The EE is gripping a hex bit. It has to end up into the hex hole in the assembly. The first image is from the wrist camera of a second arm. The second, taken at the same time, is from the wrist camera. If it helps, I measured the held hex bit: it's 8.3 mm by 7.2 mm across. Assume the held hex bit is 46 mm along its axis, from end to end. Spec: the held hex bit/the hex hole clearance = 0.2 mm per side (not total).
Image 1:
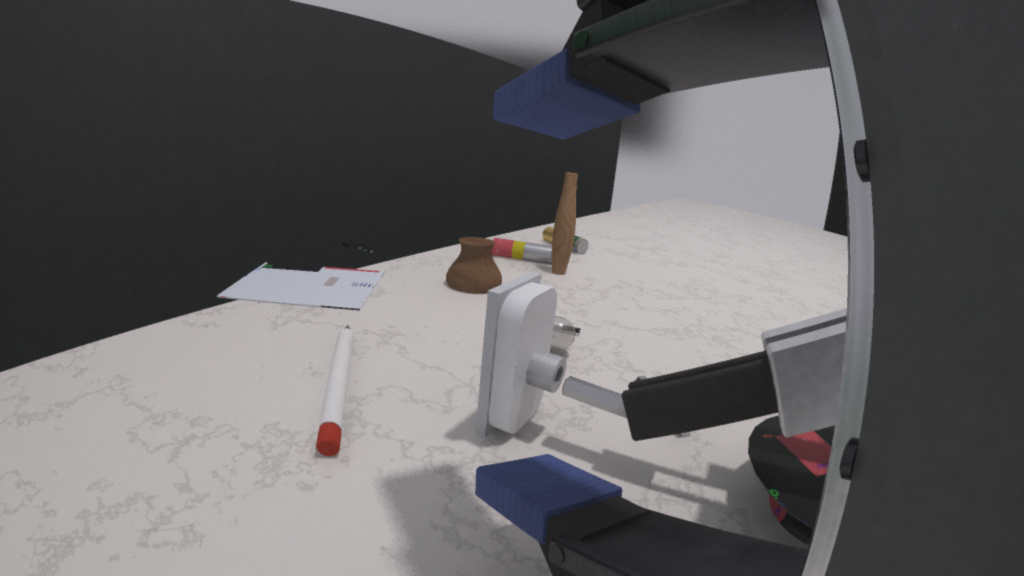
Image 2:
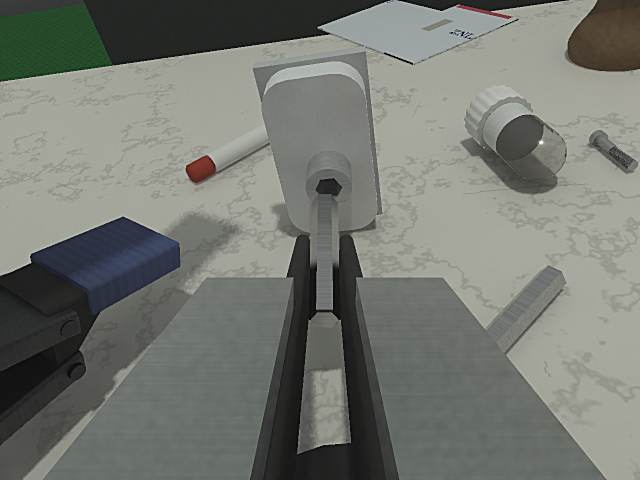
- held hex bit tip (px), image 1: [565, 384]
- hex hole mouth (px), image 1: [558, 375]
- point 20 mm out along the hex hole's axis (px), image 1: [605, 390]
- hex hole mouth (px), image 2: [328, 188]
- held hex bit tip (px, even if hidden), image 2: [324, 202]
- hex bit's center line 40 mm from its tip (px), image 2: [324, 300]
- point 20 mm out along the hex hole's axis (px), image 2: [327, 228]
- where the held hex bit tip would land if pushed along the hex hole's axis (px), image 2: [324, 195]
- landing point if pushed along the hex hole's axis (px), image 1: [556, 381]

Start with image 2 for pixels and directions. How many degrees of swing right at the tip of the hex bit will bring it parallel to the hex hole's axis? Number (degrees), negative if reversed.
+1

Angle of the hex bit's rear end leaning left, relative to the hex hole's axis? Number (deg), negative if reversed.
-1

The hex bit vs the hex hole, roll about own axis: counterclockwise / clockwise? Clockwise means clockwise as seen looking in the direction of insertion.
clockwise

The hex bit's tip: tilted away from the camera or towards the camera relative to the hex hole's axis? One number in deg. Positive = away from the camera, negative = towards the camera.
-2

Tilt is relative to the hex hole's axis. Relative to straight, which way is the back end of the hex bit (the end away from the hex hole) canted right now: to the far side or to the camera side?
Far side

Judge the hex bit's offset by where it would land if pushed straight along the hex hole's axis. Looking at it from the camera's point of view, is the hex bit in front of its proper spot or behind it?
behind
